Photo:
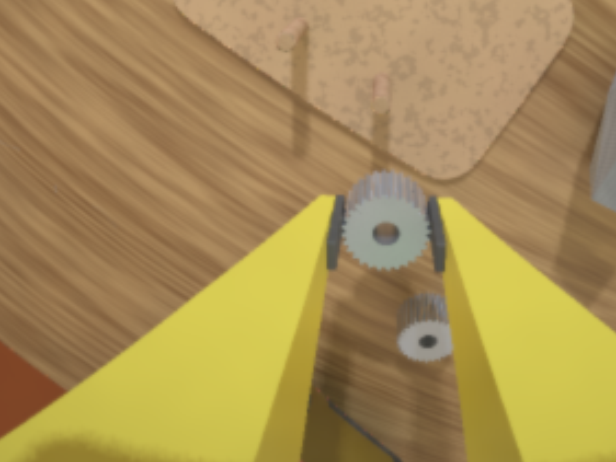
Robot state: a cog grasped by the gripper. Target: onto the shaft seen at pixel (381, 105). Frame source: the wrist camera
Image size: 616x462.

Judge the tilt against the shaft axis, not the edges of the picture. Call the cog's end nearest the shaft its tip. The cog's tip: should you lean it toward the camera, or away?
toward
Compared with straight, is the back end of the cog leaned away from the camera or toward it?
Toward the camera
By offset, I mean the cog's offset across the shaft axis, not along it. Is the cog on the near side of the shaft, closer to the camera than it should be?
No
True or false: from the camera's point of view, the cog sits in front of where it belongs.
False
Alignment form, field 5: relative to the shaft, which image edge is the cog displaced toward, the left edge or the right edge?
Right edge
